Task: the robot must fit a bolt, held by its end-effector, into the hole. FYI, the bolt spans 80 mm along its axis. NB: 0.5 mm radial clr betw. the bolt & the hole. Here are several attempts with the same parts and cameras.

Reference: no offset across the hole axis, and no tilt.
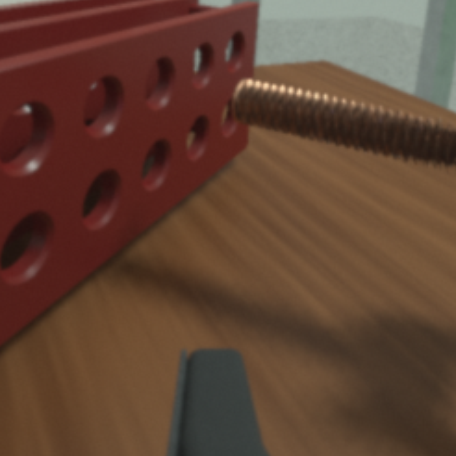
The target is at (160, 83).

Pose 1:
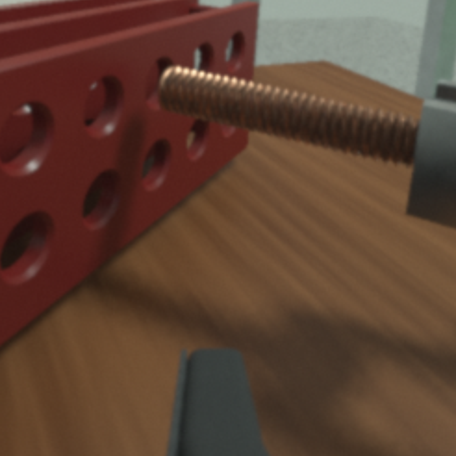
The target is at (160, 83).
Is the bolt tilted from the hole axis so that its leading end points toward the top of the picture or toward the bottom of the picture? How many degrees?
0 degrees
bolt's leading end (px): (168, 88)

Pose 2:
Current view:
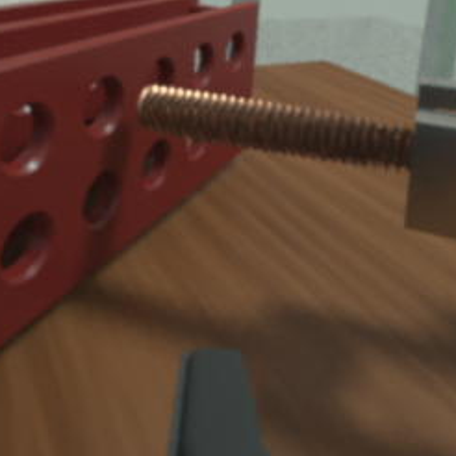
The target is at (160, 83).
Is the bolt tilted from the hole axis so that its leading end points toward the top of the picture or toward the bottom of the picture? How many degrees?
4 degrees down
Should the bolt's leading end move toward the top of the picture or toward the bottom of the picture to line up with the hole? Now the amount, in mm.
7 mm up
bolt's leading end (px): (146, 108)

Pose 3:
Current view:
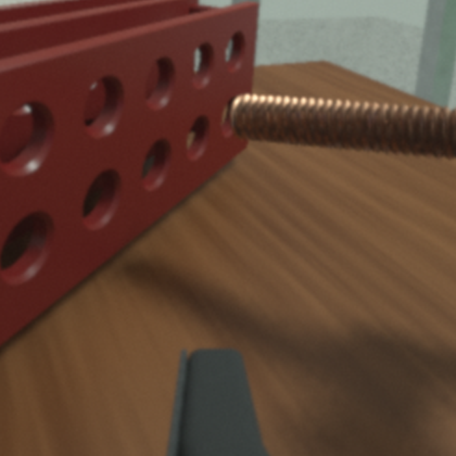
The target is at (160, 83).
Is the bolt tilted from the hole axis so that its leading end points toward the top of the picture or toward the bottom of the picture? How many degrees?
8 degrees down
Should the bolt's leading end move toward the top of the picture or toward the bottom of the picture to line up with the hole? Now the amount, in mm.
4 mm up
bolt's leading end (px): (240, 117)

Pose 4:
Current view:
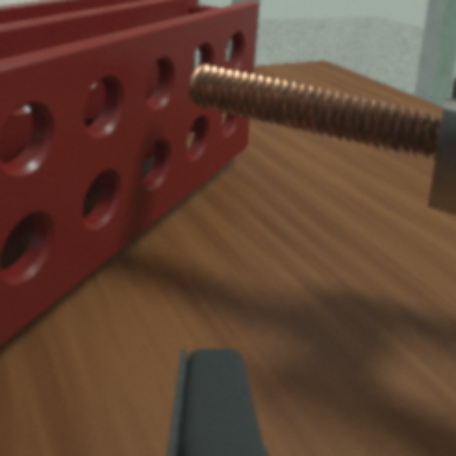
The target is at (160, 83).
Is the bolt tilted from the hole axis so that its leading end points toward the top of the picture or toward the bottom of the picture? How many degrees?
0 degrees
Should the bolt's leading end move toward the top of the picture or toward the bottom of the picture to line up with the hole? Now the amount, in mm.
2 mm down
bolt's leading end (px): (198, 85)

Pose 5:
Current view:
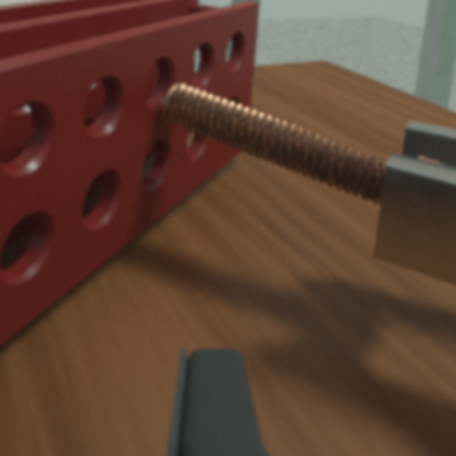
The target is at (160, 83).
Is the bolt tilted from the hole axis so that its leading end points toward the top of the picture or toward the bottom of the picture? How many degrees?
7 degrees up
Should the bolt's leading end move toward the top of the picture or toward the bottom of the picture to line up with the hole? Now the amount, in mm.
4 mm up
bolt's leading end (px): (173, 101)

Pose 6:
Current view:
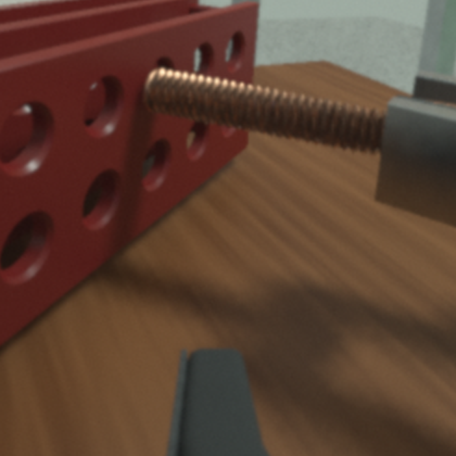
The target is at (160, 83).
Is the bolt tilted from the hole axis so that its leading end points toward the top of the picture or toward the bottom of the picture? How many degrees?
2 degrees down
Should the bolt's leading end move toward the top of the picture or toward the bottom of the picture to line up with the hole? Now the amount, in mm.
2 mm up
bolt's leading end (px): (153, 89)

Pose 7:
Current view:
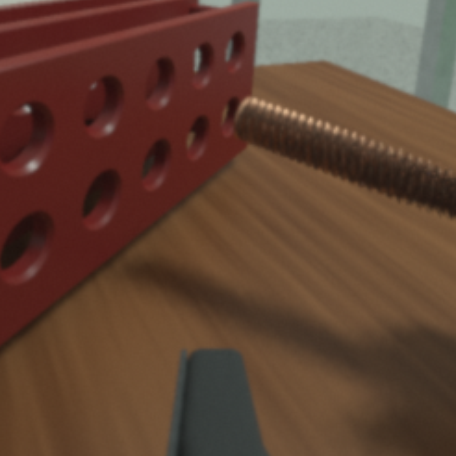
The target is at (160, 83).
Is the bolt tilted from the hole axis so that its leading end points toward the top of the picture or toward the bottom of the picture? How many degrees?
7 degrees up
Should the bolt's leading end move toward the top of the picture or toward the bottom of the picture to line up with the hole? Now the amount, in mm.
4 mm up
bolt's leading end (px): (243, 117)
